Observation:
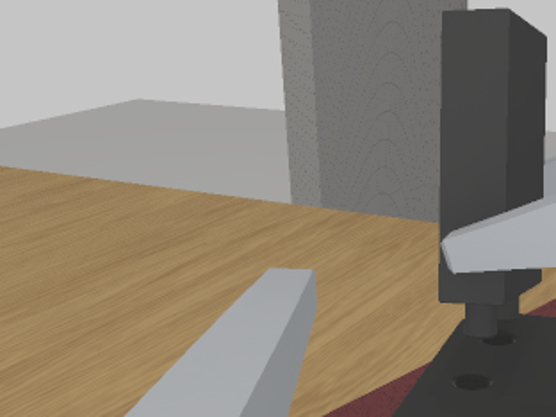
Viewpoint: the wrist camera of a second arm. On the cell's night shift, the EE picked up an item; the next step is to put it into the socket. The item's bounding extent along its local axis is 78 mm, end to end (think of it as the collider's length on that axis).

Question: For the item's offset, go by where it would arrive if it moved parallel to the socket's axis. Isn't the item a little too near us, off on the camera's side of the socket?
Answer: No
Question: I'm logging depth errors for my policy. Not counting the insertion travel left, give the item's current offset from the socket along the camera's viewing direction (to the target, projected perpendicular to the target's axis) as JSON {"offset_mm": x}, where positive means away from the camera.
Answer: {"offset_mm": 6.7}
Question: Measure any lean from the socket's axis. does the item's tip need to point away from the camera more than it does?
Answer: yes
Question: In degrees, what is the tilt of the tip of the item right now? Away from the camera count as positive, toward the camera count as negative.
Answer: -13°
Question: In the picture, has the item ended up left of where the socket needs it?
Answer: No
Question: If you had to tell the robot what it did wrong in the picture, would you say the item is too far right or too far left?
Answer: I'd say it's too far right.
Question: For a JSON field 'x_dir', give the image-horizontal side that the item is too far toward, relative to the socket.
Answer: right
